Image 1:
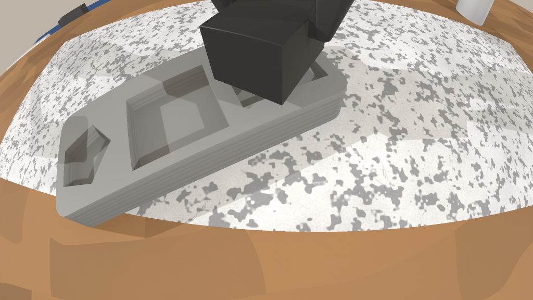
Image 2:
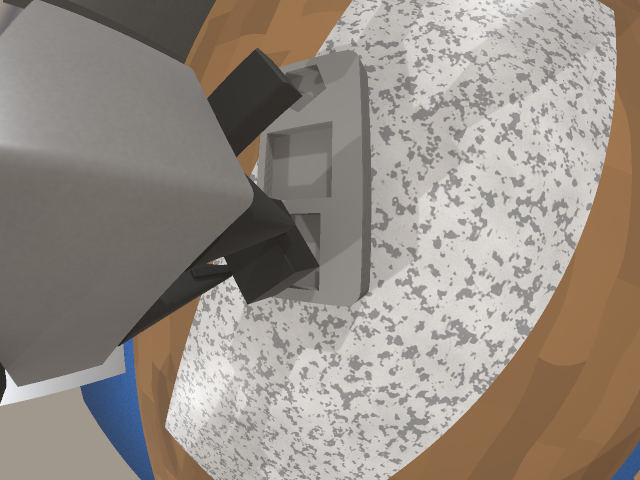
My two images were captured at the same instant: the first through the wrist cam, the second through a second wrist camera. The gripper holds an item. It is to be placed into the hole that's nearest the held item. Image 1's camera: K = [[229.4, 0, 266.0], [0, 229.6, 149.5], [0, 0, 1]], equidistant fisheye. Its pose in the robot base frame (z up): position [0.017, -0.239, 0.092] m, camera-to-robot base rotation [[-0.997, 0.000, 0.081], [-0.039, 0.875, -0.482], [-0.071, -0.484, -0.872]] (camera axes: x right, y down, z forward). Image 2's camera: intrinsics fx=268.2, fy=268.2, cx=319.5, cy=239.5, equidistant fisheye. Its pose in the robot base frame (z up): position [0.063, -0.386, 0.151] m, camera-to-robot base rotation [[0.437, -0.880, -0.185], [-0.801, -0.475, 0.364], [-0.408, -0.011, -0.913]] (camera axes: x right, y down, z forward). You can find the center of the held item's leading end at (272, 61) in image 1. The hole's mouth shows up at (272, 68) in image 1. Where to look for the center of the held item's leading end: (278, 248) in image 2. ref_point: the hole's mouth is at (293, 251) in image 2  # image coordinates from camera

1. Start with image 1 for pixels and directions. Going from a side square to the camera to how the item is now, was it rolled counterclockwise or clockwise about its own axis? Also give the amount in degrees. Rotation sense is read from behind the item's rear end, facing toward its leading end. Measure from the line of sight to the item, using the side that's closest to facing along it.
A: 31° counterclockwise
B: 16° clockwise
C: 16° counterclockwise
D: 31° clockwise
D
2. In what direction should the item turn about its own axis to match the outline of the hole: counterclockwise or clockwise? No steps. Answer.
clockwise
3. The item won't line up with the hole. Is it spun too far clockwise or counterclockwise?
It's spun 34° too far counterclockwise.
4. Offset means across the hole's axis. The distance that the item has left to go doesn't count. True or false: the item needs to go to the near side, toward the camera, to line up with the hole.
False
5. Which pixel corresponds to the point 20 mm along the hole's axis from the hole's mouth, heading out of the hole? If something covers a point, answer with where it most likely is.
(269, 32)
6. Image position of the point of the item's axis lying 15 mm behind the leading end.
(271, 32)
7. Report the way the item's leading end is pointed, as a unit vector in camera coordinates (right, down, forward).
[0.05, 0.49, 0.87]
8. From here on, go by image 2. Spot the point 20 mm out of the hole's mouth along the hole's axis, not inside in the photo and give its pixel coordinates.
(273, 252)
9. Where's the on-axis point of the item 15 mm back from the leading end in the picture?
(262, 249)
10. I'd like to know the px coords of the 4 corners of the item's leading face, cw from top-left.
(244, 232), (281, 200), (320, 266), (276, 294)
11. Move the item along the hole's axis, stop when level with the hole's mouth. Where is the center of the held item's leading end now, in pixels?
(286, 248)
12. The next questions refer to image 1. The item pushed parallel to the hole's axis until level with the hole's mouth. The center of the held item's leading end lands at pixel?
(273, 75)
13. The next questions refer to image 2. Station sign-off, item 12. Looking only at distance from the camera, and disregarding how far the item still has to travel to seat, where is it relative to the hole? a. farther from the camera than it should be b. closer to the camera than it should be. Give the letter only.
a
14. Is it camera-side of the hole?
No.
